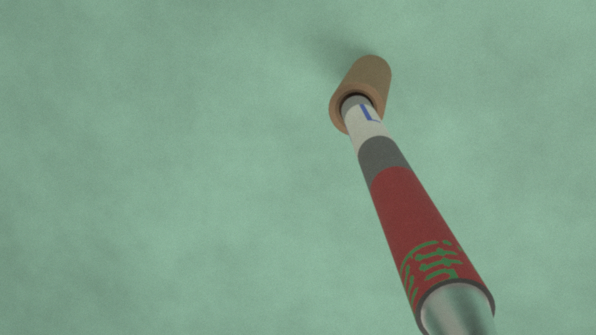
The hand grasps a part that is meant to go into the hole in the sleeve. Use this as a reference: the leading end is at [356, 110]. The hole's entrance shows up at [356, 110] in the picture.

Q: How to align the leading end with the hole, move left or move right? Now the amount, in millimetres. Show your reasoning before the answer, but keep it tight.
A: Leading end at [356, 110], hole at [356, 110]
Gap along the axis ≈ 1.2 mm
Pushed straight in, it lands at [356, 109]
Its miss has a component of 0.5 px right
Scale that way ≈ 2.68 px/mm
Offset = 0.5 / 2.68 = 0.2 mm
=> 0.2 mm left

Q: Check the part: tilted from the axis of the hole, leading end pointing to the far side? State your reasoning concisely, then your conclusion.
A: Leading end at [356, 110]
50 mm back along its center line: [376, 152]
If it were straight, that would be at [338, 153]
The difference has a component of 14.7 px to the near side
At about 3.35 px/mm, that's 14.7 / 3.35 = 4.4 mm
Its rear end leans asin(4.4 / 50) = 5° that way, so its leading end points to the far side
=> Yes
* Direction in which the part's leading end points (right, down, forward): [0.00, -0.34, 0.94]
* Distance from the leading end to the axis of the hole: 0.3 mm
